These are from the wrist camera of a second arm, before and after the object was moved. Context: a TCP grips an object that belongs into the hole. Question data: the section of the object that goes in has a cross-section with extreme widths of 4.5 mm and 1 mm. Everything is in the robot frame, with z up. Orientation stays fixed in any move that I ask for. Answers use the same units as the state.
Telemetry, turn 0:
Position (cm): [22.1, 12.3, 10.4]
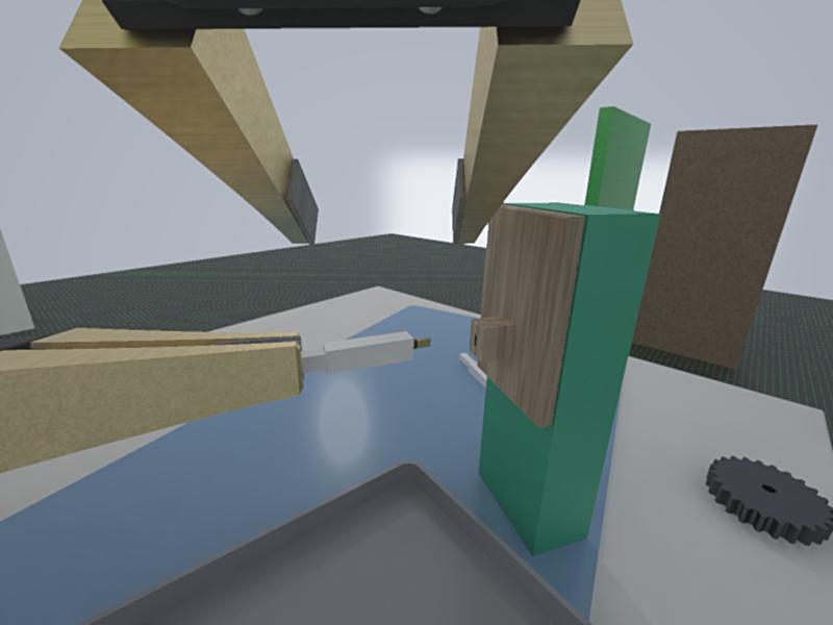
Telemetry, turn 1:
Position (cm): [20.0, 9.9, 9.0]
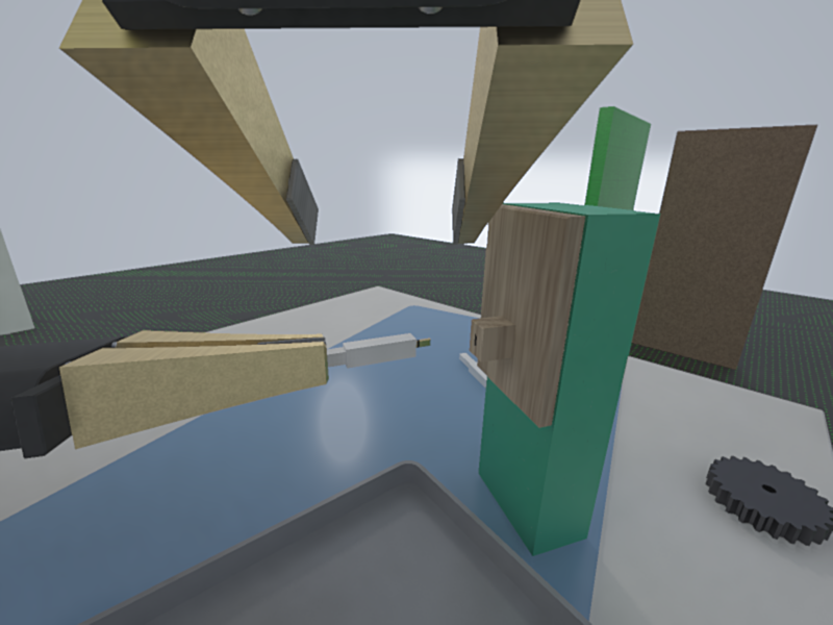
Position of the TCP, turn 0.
[22.1, 12.3, 10.4]
